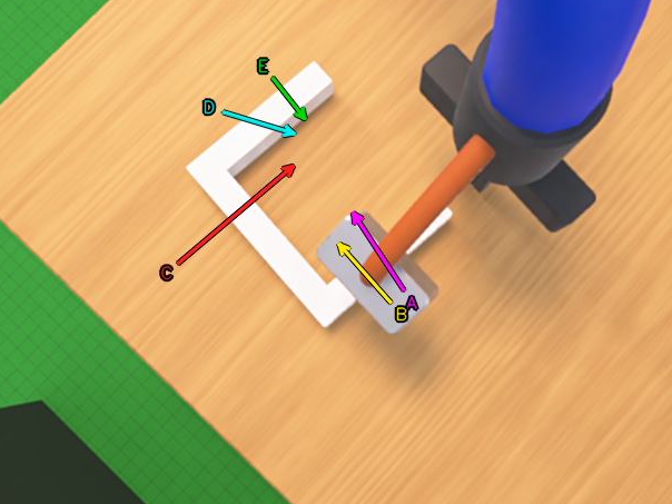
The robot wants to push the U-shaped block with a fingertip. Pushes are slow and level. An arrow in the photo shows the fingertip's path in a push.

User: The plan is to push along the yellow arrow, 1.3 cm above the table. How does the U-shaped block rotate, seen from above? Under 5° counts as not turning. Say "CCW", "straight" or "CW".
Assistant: straight
